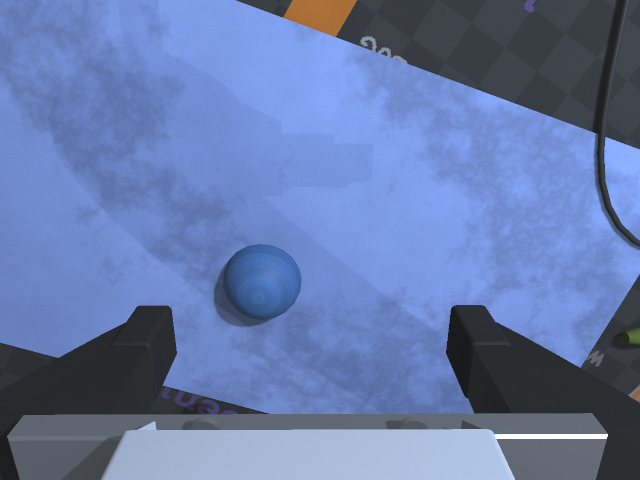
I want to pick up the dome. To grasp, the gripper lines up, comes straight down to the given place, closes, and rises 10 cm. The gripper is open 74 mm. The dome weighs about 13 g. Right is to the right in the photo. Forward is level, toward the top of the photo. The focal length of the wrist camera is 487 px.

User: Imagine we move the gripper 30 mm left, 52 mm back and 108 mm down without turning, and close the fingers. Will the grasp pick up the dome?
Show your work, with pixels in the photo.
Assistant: Open fingertips: (182, 305) and (326, 305)
Their height above the table: 25 mm
Way in: clear.
Between the pads: nothing. They close 3 mm short of it.
Answer: No.

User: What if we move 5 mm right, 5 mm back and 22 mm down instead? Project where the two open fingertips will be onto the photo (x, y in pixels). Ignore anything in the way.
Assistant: (211, 308) and (444, 307)

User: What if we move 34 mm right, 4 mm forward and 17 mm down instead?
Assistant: (300, 288) and (546, 288)
